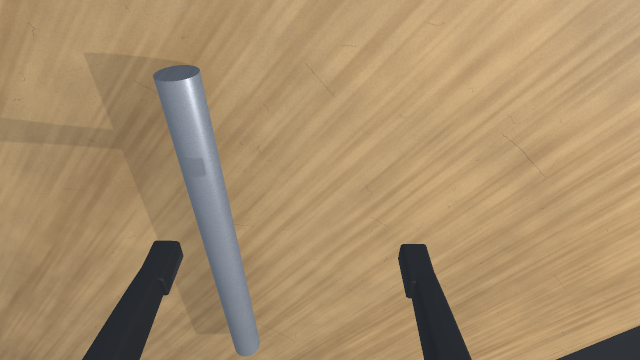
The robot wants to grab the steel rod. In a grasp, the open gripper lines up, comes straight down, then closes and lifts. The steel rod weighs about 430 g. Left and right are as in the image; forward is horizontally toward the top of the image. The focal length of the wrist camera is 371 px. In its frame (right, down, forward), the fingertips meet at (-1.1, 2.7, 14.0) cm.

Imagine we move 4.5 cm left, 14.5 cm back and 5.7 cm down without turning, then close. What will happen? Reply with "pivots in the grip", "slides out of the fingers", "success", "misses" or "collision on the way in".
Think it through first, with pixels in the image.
Open fingertips: (187, 327) and (299, 328)
Their height above the table: 0.4 cm
Way in: clear.
The fingers overlap it by 1.5 cm from their tips.
Width at the pads: 1.8 cm
Once gripped, the pads press on it head-on.
Weight: about 430 g
Center of mass: (222, 247), 9.1 cm horizontally from the middle of where it's gripped
That's more twist than the pads can resist.
Answer: pivots in the grip

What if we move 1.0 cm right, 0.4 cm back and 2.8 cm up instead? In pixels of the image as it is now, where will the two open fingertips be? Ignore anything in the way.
(188, 322) and (442, 325)

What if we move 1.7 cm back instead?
(191, 278) and (393, 280)

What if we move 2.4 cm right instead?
(246, 248) and (463, 251)

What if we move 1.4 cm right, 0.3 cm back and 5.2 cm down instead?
(243, 174) and (409, 176)

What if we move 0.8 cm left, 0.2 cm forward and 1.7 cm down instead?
(173, 214) and (372, 216)

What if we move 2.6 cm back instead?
(195, 291) and (391, 293)
